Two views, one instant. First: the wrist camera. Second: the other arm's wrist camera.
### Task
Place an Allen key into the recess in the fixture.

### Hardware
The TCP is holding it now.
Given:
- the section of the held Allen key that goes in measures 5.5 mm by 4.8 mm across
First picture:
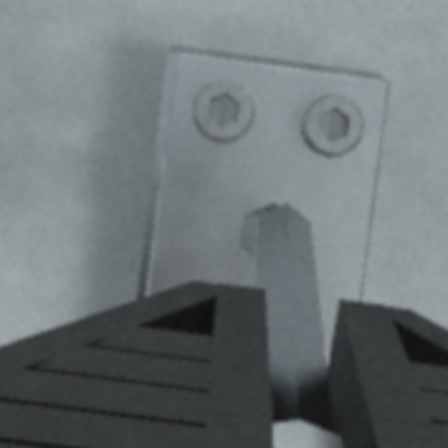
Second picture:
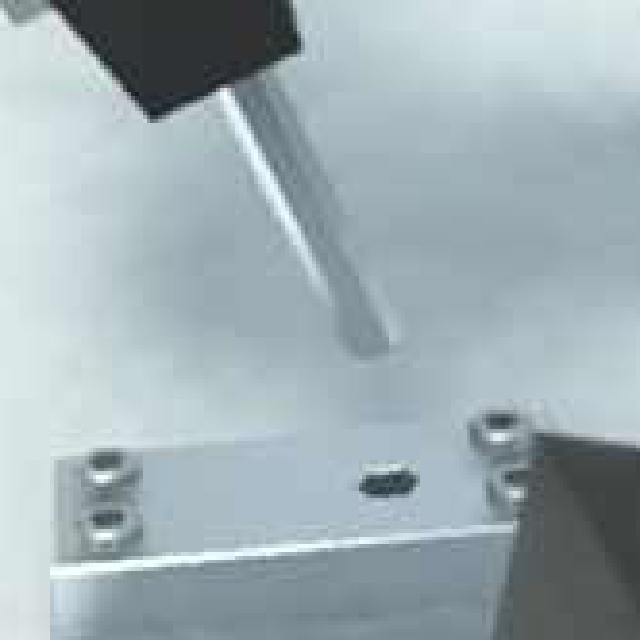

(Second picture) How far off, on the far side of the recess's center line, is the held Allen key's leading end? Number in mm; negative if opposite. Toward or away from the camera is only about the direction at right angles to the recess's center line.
0

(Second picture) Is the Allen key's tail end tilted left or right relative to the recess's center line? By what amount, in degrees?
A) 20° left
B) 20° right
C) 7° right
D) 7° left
A
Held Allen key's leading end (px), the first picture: (281, 230)
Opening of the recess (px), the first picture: (269, 234)
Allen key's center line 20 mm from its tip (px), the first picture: (285, 315)
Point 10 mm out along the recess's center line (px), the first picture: (278, 232)
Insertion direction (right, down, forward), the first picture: [-0.05, -0.02, 1.00]
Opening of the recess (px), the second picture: (386, 482)
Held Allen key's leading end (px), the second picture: (378, 346)
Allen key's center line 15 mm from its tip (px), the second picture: (310, 210)
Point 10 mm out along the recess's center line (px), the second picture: (380, 388)
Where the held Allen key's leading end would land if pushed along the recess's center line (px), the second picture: (387, 482)
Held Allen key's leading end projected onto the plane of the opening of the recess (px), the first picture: (269, 233)

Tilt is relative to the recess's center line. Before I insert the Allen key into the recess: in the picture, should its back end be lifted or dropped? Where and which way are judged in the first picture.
Lifted

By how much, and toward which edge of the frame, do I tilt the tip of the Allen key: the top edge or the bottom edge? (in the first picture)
20° toward the bottom edge

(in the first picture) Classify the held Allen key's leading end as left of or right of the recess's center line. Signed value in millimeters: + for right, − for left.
0
